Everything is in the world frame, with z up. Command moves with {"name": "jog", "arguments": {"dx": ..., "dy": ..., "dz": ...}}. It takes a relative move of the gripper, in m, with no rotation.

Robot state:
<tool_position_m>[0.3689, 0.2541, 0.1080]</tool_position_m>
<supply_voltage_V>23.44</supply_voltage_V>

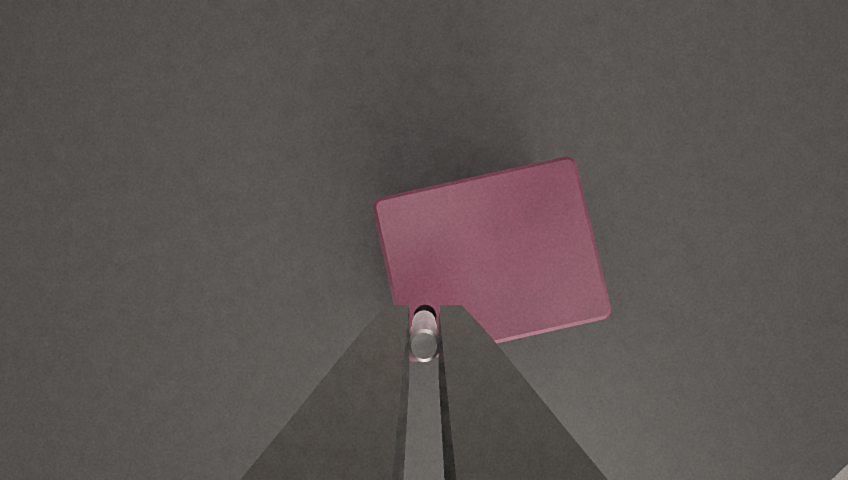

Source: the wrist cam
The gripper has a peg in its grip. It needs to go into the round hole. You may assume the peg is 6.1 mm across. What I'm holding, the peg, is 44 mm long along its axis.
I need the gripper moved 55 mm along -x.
{"name": "jog", "arguments": {"dx": -0.0550, "dy": 0.0000, "dz": 0.0000}}
